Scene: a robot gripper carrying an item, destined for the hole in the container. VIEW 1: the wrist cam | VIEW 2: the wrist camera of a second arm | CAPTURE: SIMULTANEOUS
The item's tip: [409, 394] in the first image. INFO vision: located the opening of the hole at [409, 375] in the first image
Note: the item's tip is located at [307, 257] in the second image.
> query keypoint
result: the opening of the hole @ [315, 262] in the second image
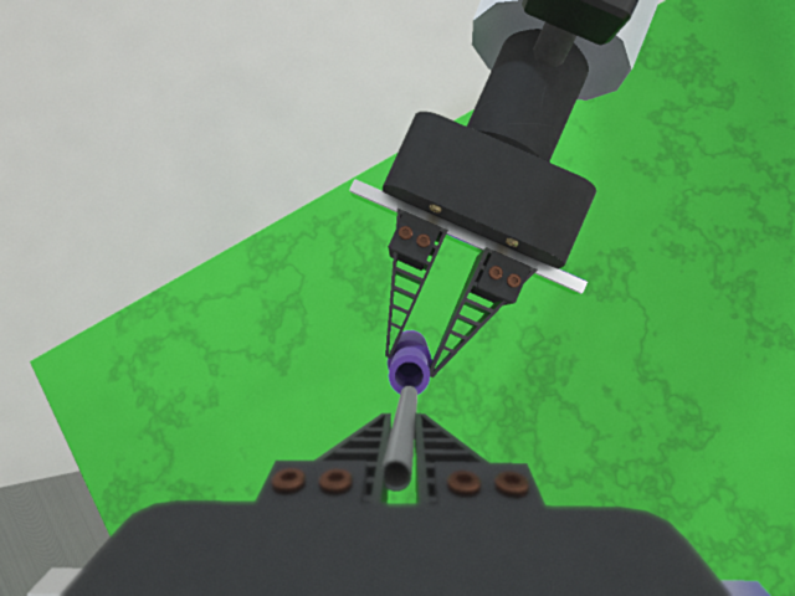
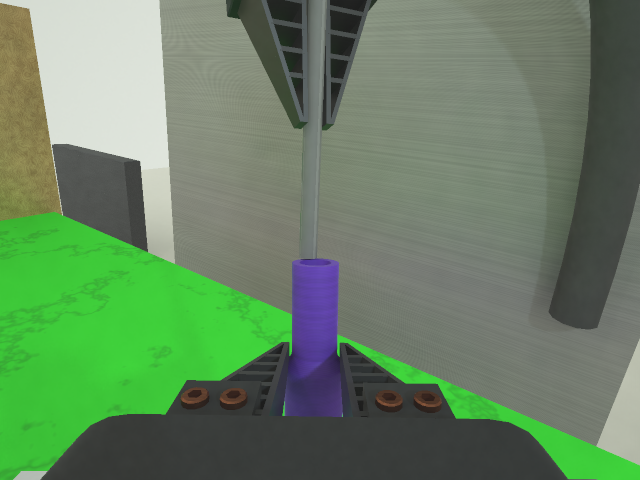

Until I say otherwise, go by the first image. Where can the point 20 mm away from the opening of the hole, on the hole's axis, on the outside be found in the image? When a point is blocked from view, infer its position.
[408, 385]
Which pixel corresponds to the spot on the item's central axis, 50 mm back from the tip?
[403, 430]
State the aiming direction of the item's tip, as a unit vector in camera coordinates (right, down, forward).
[0.06, 0.01, 1.00]
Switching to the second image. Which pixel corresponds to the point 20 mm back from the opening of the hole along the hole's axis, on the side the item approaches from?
[316, 201]
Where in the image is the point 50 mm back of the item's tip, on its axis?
[313, 107]
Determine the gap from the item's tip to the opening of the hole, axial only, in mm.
1 mm
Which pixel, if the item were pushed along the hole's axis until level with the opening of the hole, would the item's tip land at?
[307, 259]
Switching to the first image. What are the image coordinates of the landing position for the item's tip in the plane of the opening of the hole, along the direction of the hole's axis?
[409, 394]
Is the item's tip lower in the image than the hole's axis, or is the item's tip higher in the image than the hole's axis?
Lower
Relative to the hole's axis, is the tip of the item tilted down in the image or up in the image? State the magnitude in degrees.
0°
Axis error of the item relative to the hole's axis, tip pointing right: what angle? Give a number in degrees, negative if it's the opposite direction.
1
